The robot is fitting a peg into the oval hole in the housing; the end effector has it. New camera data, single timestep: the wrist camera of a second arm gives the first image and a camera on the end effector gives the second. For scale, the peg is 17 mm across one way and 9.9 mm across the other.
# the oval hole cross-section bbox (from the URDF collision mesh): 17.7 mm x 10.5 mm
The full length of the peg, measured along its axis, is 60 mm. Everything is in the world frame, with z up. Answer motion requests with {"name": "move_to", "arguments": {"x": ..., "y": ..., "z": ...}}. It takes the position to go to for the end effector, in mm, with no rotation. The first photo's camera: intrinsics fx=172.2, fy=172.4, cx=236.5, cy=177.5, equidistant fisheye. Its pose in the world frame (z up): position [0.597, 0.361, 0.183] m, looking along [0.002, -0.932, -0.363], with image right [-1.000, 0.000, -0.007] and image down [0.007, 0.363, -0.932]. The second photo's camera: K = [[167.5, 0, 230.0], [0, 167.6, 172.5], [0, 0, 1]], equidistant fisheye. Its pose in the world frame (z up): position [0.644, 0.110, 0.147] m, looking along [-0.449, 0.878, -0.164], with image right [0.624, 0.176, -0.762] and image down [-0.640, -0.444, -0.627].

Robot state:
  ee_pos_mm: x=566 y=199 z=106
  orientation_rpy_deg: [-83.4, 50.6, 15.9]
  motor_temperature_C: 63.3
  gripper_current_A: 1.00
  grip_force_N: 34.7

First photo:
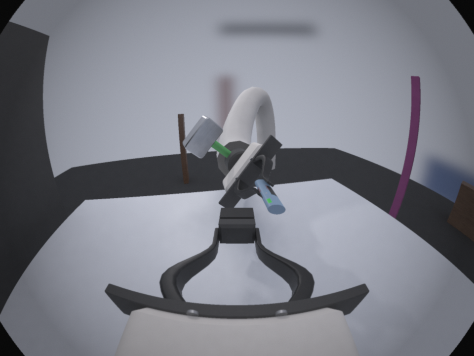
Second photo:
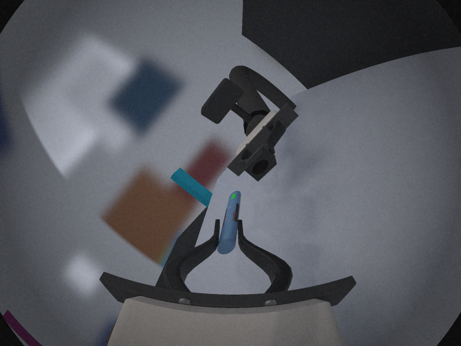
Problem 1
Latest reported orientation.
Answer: [-83.4, 50.6, 15.9]
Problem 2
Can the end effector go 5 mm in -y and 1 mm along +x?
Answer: {"name": "move_to", "arguments": {"x": 567, "y": 194, "z": 106}}
